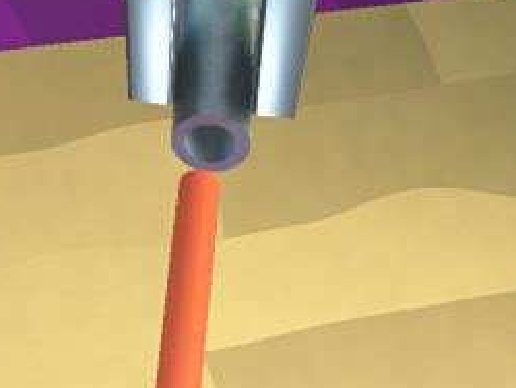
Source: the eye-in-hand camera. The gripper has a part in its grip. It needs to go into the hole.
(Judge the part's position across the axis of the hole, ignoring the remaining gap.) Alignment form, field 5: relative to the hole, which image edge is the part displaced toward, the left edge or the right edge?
Left edge

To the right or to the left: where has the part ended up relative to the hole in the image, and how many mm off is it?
To the left, 1.6 mm

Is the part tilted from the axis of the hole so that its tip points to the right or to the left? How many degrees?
2° right

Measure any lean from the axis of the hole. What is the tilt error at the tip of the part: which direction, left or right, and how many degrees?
Right, 2°

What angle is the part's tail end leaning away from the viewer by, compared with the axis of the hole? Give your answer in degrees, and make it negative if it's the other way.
-2

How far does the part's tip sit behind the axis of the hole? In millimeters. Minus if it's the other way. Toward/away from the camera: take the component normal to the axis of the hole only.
1.5
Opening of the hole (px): (210, 144)
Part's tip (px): (199, 185)
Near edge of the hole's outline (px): (211, 124)
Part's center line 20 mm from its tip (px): (189, 277)
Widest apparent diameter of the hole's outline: 52 px
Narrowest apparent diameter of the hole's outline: 38 px
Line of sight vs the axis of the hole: 46°
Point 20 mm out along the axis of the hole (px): (206, 235)

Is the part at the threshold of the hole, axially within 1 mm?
No
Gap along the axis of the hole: 8.1 mm
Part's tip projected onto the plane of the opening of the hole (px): (201, 149)
